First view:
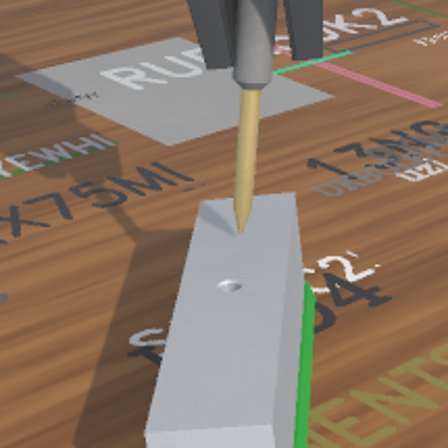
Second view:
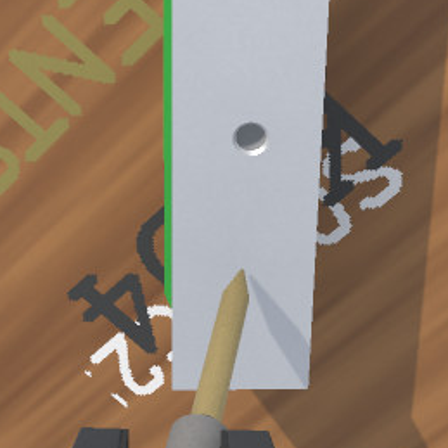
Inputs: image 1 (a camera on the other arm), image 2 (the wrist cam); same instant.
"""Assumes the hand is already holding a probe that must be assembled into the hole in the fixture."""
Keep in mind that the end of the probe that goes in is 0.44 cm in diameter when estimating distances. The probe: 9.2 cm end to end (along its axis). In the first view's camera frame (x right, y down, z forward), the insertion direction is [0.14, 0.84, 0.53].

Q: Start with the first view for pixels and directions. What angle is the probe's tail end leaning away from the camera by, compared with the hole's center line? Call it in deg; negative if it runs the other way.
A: 5

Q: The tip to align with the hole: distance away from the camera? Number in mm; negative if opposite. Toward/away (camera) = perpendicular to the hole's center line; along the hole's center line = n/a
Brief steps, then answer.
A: The first view: tip at (240, 234), hole at (229, 285)
The second view: tip at (242, 270), hole at (251, 138)
Let g be the gap along the axis, d the offset away from the first view's camera, and s the offset to the right in the first view
s ≈ 4.1 mm
In the first view it looks 11.4 mm out along the axis: 0.9 g + 0.44 d = 11.4
In the second view it looks 21.3 mm out along the axis: 0.46 g + 0.89 d + 0.03 s = 21.3
Solving: g = 1.4 mm, d = 23.1 mm
Answer: -23.1

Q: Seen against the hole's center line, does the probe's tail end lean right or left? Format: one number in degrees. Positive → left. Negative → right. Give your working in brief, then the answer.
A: Tip at (240, 234)
30 mm back along its center line: (250, 104)
If it were straight, that would be at (223, 109)
The difference has a component of 27.6 px right
At about 4.55 px/mm, that's 27.6 / 4.55 = 6.1 mm
Its tail end leans asin(6.1 / 30) = 12° that way, so its tip points left
Answer: -12
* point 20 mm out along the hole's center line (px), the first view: (216, 200)
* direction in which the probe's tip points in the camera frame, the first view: [-0.06, 0.89, 0.45]
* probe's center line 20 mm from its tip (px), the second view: (221, 356)
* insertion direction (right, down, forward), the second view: [-0.02, -0.39, 0.92]
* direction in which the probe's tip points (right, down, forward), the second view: [0.17, -0.48, 0.86]
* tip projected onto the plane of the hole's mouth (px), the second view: (241, 266)
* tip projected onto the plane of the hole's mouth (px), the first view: (241, 239)

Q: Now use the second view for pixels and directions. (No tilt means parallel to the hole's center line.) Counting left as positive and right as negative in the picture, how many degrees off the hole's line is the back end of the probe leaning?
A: 11°

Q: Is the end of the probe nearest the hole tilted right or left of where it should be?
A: right
